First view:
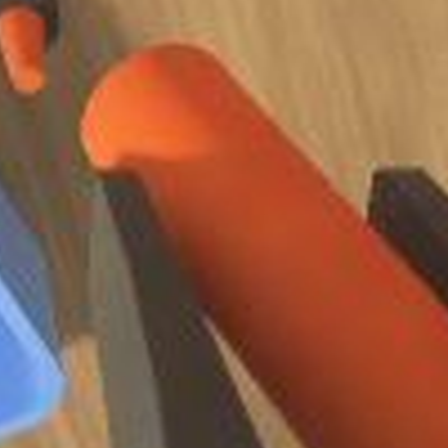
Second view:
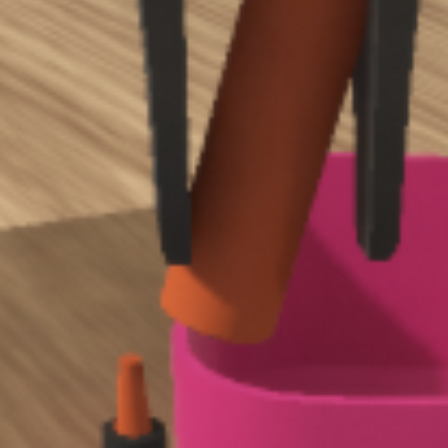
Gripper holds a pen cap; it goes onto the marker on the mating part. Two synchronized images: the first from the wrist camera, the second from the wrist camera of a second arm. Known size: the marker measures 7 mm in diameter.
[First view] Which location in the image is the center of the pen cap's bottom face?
(154,110)
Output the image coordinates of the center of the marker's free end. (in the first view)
(28,80)
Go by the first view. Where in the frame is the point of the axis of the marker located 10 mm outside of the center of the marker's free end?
(43,160)
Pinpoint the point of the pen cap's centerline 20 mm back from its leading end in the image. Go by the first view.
(296,283)
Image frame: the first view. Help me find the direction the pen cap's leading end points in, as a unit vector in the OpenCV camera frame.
[-0.29, -0.51, 0.81]
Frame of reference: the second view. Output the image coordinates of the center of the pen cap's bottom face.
(216,318)
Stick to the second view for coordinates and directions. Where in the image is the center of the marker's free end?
(130,359)
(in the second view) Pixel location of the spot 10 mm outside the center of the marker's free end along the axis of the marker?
(125,259)
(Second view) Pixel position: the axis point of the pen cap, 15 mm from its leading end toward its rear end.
(259,170)
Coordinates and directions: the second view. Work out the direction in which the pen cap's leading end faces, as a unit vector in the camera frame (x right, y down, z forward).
[-0.32, 0.83, 0.45]
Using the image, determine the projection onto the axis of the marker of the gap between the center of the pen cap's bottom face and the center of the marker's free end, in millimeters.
4
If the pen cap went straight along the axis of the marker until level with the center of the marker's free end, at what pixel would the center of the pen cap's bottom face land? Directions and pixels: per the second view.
(217,356)
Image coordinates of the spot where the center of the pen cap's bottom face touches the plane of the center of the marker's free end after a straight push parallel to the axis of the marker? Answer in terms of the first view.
(145,80)
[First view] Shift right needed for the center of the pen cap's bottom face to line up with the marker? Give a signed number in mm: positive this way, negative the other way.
-8
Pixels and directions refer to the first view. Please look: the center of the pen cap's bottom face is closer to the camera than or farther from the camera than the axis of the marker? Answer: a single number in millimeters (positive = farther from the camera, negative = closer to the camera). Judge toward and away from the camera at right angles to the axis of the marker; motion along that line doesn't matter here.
2
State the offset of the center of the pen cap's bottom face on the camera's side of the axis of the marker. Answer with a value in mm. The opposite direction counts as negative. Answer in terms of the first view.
-2
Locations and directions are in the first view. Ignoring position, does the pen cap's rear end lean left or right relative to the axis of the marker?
right
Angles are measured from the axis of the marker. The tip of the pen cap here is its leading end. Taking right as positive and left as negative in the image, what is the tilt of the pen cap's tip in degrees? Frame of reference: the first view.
-16°
